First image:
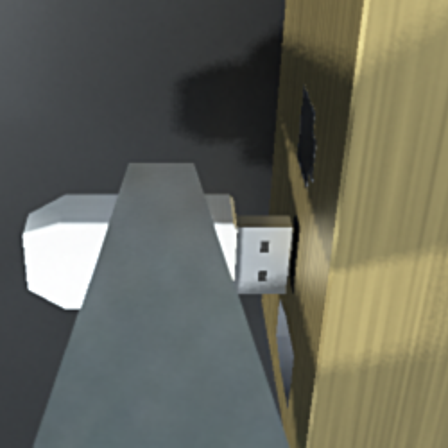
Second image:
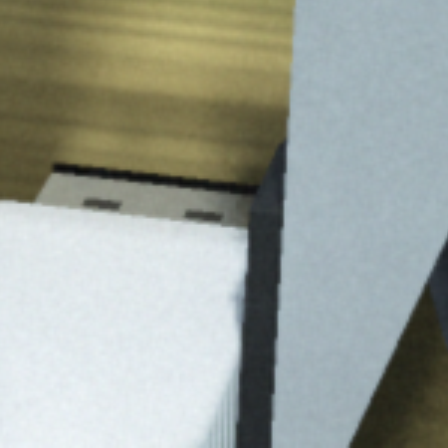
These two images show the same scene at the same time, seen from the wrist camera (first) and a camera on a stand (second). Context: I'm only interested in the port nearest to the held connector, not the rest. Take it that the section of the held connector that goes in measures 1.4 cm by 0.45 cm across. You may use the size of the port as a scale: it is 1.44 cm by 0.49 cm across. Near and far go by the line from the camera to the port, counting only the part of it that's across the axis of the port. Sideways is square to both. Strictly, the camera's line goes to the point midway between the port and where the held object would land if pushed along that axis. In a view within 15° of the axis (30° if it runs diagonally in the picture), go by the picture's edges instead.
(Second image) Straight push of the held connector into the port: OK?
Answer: Yes. It's lined up and straight, so push it straight in.

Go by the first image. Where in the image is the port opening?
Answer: (293, 251)

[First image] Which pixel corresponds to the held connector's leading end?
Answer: (287, 251)

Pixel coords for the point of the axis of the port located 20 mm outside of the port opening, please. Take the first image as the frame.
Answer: (171, 251)

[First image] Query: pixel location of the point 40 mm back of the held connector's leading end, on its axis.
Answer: (43, 251)

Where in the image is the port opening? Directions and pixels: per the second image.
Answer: (166, 212)

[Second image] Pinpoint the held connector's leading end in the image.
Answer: (164, 219)

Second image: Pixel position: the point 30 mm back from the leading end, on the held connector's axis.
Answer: (59, 427)

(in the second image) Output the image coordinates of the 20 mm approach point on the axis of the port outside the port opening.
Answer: (100, 344)

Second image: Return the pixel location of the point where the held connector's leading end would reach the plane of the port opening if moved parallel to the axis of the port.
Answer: (167, 212)

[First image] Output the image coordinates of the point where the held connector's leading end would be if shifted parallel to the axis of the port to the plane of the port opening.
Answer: (293, 251)
